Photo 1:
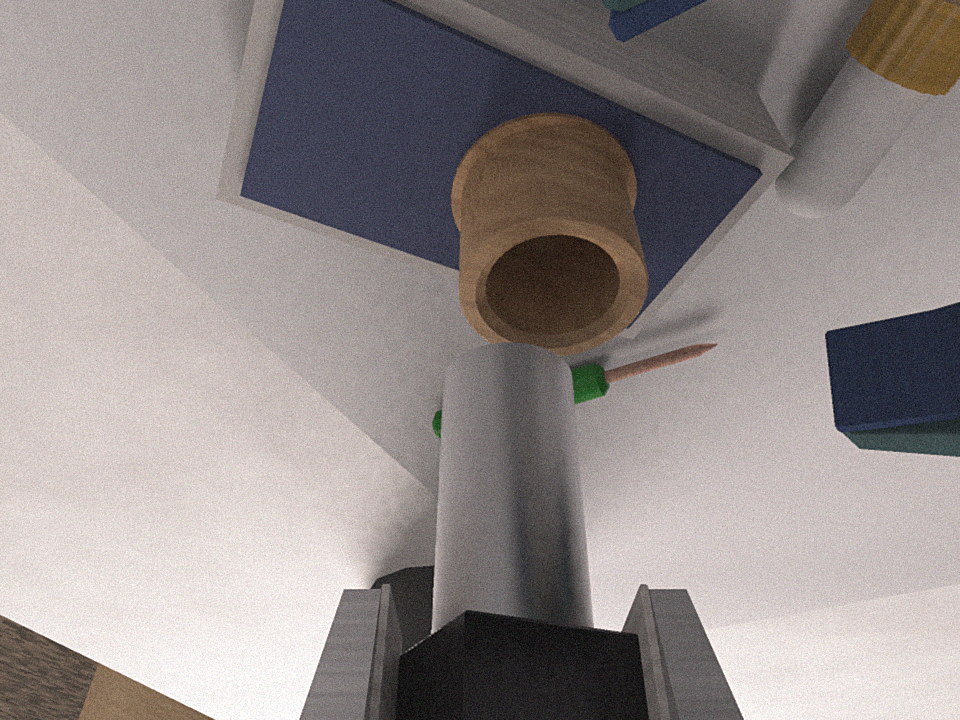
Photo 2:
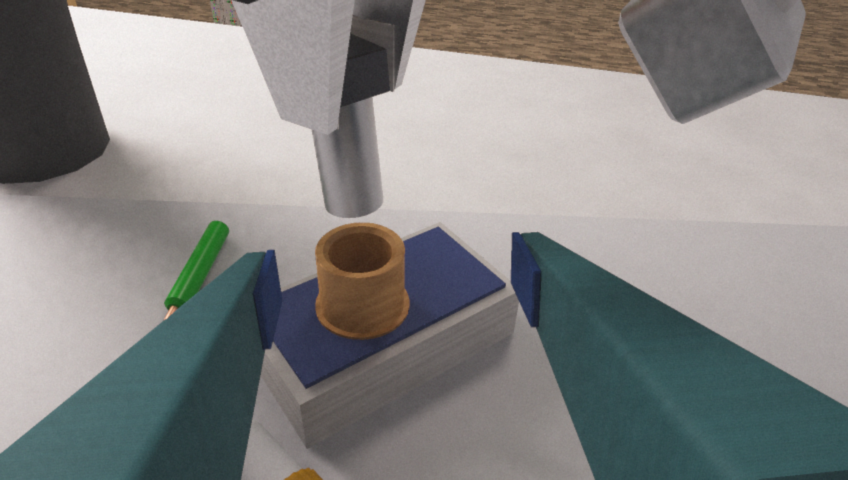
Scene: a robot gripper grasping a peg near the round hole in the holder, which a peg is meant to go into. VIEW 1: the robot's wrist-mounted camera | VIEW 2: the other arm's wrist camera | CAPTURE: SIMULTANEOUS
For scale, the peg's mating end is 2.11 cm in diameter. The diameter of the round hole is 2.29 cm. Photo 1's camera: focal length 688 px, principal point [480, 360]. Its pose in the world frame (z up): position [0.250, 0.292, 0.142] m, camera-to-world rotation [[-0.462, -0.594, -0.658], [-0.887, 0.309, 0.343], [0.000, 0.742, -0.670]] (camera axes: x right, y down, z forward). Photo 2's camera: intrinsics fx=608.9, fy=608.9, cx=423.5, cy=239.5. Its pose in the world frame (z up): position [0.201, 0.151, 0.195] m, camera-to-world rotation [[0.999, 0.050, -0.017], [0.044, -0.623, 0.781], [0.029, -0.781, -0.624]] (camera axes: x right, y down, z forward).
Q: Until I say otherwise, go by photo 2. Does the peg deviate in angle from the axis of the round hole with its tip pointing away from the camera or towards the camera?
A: towards
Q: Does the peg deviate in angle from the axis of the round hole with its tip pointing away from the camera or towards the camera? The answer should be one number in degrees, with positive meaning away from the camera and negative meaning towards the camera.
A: -4
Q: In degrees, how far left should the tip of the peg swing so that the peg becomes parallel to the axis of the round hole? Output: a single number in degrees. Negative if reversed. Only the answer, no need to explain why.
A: 4
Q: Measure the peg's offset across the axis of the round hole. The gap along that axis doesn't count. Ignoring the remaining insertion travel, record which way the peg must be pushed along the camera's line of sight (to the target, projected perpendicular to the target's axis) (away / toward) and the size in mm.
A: Toward, 10.7 mm
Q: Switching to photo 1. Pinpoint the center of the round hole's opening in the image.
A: [553, 295]
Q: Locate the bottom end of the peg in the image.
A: [507, 381]
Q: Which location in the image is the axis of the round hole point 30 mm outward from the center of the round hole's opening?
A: [568, 441]
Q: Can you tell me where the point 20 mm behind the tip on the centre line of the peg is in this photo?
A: [509, 493]
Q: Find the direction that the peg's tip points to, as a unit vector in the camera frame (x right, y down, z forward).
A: [0.01, -0.80, 0.59]
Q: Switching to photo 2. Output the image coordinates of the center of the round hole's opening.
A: [360, 248]
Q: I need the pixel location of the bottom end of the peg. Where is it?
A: [354, 201]
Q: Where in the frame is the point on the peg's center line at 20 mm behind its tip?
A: [347, 151]
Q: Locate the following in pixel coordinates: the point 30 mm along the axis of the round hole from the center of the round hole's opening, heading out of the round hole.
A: [356, 177]
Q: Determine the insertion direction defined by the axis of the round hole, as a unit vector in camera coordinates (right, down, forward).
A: [-0.03, 0.78, 0.62]
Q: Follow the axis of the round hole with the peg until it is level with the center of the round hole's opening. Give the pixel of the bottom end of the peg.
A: [355, 230]
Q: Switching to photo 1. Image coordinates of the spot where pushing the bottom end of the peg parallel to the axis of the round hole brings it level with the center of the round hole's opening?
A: [505, 326]
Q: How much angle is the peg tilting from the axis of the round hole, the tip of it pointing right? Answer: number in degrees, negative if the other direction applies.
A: 1
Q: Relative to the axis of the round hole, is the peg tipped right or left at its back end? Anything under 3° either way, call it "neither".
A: neither
